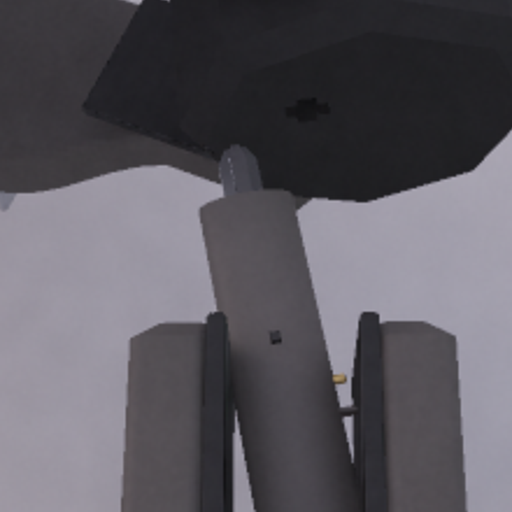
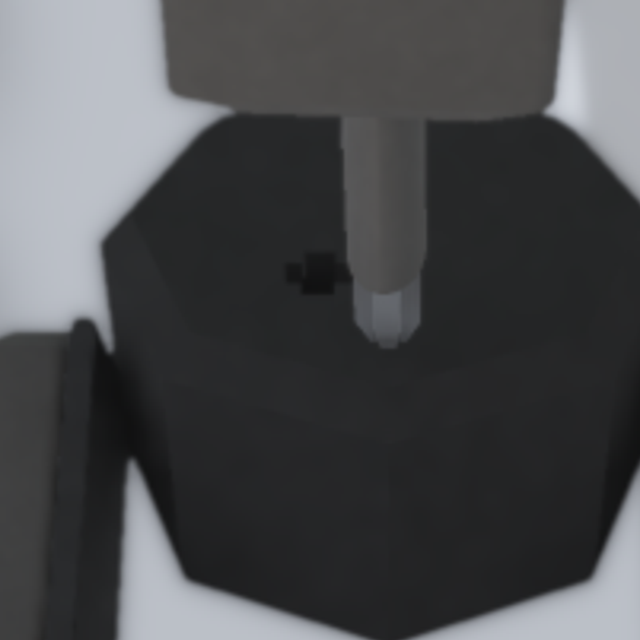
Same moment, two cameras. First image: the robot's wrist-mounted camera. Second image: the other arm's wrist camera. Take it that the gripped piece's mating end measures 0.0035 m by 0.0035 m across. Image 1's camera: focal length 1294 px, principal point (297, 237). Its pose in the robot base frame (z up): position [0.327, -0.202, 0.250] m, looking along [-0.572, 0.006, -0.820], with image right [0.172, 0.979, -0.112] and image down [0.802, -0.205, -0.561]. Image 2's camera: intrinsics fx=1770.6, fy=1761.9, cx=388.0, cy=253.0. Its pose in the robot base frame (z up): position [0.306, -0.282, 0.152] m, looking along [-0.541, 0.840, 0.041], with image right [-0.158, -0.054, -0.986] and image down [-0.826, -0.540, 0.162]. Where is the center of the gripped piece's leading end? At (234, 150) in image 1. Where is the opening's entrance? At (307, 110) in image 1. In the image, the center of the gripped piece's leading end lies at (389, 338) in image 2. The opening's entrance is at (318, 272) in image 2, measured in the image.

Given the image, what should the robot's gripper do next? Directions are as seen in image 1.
Swing the gripped piece's tail end 5.6 degrees to the left, pivoting on its tip. Turn it 2.3 degrees anticlockwise, as seen from its tail end. Shift the gripped piece 7.0 mm to the right and 4.0 mm nearer to the camera. Then guide it straight in.
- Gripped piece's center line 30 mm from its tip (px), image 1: (298, 456)
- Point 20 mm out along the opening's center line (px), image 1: (331, 313)
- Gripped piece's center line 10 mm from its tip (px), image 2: (385, 176)
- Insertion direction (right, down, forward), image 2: [0.00, 0.79, 0.61]
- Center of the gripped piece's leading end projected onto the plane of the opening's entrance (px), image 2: (389, 352)
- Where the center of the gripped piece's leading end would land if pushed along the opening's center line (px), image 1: (233, 140)
